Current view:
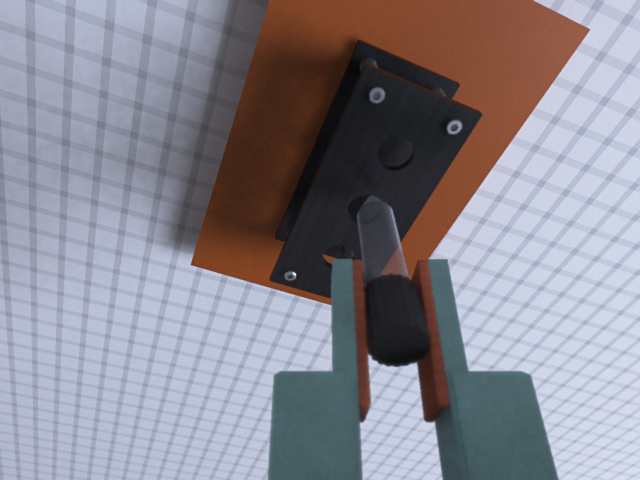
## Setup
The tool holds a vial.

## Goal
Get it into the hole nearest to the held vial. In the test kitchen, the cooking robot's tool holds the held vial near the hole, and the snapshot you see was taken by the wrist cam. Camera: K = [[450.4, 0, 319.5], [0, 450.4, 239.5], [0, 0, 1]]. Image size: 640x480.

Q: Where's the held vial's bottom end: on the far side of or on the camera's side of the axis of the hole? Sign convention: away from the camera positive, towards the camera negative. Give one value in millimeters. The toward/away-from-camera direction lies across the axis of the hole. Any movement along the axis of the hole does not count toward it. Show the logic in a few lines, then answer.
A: Tip at x=371, y=199, hole at x=364, y=210
Gap along the axis ≈ 4.1 mm
Pushed straight in, it lands at x=370, y=191
Its miss has a component of 17.1 px towards the camera
Scale that way ≈ 2.86 px/mm
Offset = 17.1 / 2.86 = 6.0 mm
Answer: -6.0
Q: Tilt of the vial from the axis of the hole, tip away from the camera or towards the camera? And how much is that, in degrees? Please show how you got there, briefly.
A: If it were straight, the vial would be seen about 32° from end-on
It's seen about 32° from end-on
Its tail end leans 32 - 32 = 0°
Answer: 0°
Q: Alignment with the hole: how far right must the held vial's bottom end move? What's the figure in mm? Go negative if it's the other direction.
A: -2.6
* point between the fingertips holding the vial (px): x=386, y=274
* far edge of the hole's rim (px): x=367, y=223
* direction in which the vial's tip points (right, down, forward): [0.00, -0.60, 0.80]
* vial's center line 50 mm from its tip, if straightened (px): x=395, y=334
